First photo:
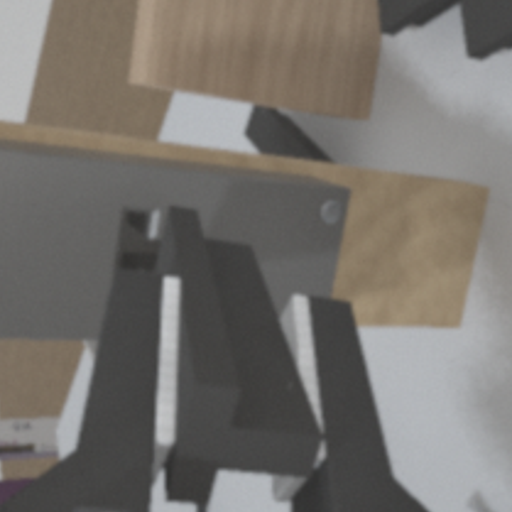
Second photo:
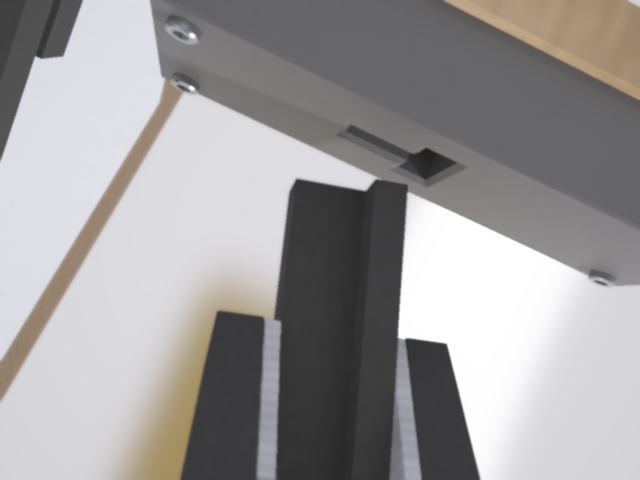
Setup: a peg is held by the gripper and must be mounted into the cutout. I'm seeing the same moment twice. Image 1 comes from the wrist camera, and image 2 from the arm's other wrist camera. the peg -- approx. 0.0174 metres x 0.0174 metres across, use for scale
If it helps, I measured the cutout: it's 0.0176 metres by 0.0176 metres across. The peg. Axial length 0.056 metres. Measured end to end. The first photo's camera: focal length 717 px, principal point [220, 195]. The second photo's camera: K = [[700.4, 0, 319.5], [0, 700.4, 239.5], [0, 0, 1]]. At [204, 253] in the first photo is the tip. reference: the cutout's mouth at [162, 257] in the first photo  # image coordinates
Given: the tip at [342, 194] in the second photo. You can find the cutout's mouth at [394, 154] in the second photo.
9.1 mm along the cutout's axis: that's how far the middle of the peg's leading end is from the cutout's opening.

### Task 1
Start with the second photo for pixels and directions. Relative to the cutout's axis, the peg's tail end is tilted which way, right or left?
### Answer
Right
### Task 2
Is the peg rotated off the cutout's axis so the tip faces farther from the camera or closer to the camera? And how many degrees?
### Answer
10 degrees farther
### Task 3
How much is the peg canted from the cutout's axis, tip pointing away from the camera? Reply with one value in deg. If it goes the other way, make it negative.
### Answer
10
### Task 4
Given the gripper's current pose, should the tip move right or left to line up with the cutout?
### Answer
Right
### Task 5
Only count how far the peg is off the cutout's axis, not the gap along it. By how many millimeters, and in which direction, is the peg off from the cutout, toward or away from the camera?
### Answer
3 mm away from the camera
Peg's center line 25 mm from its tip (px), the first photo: [219, 319]
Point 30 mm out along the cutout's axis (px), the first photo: [222, 305]
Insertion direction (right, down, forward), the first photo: [-0.41, -0.19, 0.89]
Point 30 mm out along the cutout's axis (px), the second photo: [325, 319]
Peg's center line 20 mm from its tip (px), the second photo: [331, 308]
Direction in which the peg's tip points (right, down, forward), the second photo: [0.10, -0.94, 0.31]
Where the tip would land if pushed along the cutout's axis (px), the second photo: [362, 146]
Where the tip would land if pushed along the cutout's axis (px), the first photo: [187, 241]
